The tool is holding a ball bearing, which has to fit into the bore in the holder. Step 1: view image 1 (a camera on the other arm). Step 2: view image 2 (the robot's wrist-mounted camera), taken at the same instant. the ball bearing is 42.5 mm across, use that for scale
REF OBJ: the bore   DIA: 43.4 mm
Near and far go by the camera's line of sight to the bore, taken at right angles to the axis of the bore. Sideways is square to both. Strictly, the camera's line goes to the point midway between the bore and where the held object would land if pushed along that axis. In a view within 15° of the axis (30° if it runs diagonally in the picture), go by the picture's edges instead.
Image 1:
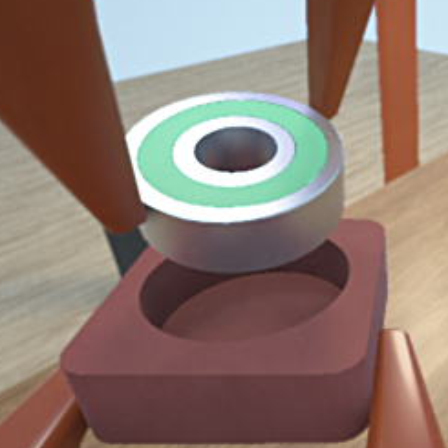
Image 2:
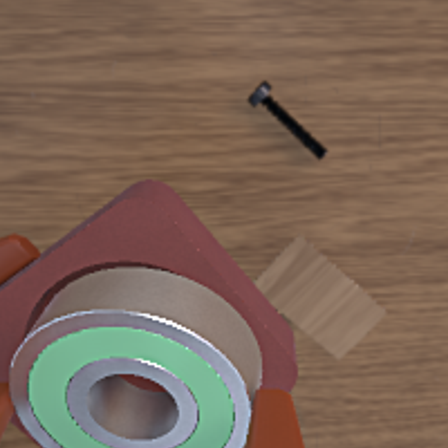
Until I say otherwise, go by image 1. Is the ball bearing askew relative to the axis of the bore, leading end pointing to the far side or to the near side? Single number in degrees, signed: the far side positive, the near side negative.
15

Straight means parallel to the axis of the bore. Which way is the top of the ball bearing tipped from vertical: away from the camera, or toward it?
toward

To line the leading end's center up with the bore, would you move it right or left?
left

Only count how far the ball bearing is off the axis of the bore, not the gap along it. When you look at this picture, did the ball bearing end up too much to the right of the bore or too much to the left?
right

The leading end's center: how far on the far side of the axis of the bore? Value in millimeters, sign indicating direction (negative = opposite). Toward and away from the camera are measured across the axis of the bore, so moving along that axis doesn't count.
8.5

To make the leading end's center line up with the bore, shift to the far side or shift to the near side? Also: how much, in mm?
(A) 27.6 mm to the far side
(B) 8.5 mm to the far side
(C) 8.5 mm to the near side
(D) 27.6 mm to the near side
C

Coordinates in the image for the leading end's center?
(245, 200)

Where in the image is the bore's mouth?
(249, 276)

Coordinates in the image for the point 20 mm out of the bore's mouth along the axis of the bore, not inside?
(231, 192)

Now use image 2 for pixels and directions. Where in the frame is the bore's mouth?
(132, 357)

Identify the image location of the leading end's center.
(152, 360)

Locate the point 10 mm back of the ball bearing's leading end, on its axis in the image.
(138, 395)

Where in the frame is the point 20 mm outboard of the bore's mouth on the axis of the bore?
(113, 404)

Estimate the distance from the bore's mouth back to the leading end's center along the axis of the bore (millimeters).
14.0

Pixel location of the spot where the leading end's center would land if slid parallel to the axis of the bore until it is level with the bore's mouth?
(162, 331)

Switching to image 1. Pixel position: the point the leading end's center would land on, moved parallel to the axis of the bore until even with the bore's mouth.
(256, 254)
